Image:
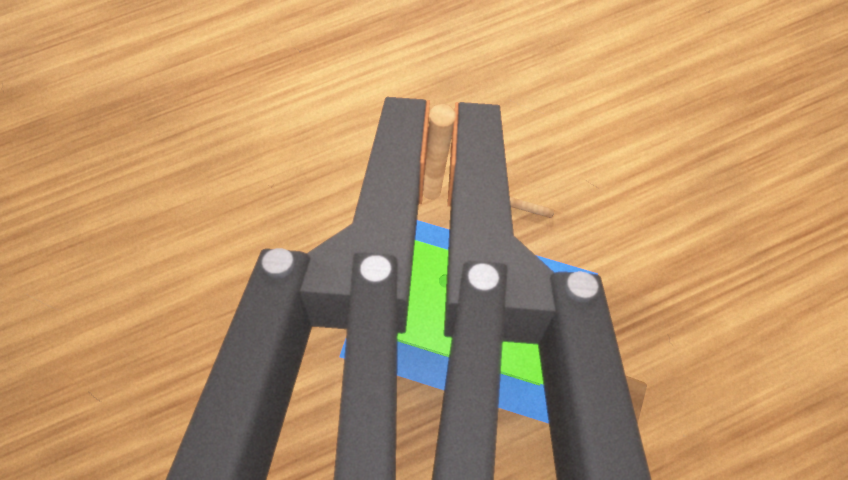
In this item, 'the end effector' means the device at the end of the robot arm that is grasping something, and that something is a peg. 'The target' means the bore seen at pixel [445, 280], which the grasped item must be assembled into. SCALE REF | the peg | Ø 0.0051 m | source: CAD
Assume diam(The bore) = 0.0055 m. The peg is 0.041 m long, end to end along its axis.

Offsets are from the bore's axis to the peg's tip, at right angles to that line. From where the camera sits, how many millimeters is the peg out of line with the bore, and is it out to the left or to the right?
7 mm, to the left
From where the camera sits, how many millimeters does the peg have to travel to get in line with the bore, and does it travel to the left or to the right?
7 mm, to the right
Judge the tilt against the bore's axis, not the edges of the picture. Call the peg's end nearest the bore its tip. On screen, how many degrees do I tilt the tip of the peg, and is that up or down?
2°, up
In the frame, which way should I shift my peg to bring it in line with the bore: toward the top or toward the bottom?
bottom
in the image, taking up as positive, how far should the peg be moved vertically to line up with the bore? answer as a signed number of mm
-10 mm
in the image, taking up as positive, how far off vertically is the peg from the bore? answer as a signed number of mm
+10 mm
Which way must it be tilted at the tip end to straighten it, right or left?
right
